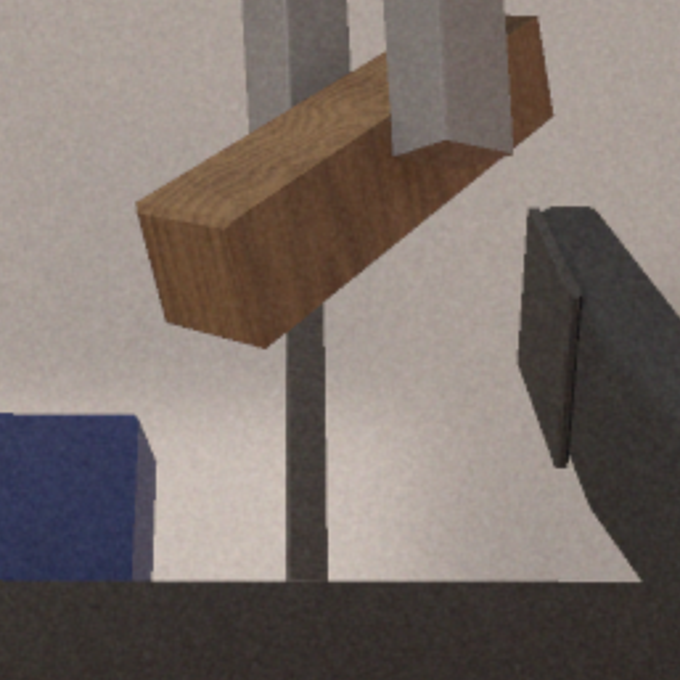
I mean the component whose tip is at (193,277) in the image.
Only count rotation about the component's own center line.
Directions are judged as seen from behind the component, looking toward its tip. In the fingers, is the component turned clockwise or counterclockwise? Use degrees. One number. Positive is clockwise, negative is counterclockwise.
-20
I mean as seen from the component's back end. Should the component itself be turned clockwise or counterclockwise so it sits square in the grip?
Clockwise
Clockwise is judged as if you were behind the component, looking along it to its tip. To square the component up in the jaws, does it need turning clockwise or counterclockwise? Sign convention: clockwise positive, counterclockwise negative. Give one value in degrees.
20
